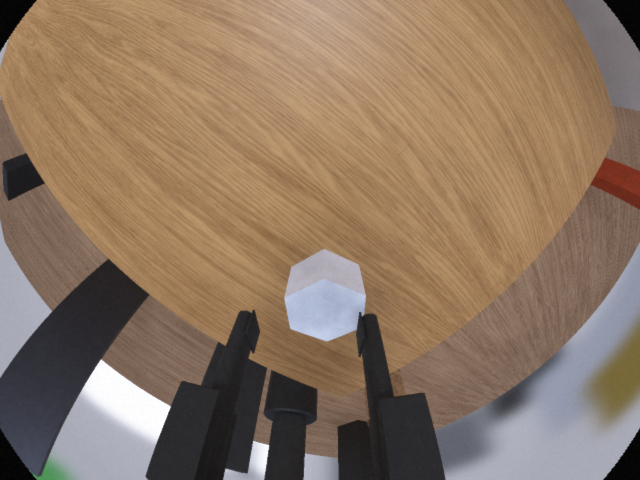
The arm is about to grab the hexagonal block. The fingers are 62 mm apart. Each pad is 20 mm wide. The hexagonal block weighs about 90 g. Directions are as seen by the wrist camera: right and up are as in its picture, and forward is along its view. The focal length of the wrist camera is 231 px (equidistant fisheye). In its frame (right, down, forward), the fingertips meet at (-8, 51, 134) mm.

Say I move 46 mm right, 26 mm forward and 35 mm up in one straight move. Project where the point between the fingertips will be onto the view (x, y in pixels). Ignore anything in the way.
(372, 261)

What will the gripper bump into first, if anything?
The hexagonal block

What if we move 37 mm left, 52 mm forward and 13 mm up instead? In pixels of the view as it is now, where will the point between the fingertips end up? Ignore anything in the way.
(265, 285)

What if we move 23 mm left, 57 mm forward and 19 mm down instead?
(284, 319)
